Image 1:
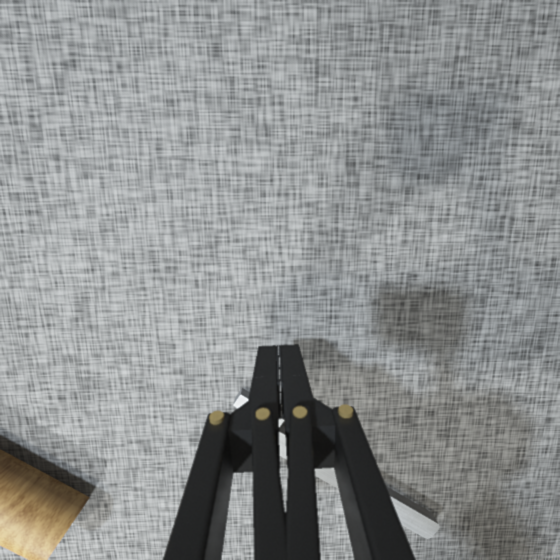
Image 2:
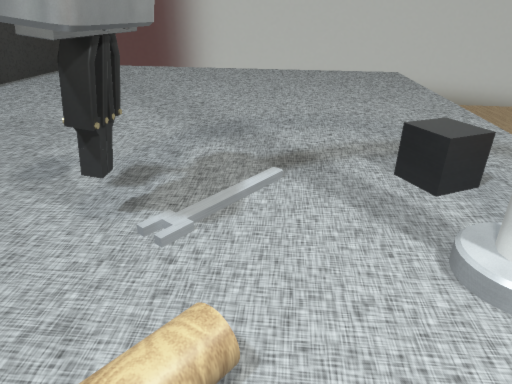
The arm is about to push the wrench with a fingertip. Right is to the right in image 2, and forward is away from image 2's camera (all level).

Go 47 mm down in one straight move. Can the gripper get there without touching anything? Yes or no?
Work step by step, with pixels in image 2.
Path of the gripper's tip: [97, 172] to [106, 220]
Height above the table: 42 mm to -5 mm
After 43 mm, a finger hits the table at [115, 217].
Answer: No
